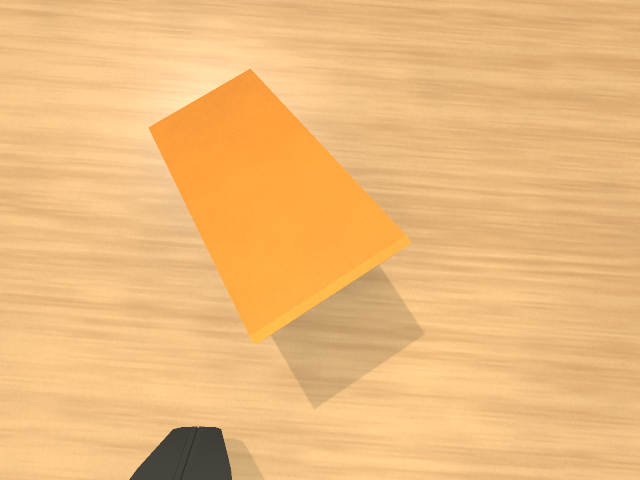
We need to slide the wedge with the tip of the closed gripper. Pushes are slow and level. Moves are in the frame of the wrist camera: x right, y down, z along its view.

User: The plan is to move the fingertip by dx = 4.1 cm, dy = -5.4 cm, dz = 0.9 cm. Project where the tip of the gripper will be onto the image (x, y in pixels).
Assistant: [349, 229]

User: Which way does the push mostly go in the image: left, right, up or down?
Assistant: up

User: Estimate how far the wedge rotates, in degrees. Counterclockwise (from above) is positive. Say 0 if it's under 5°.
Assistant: 35
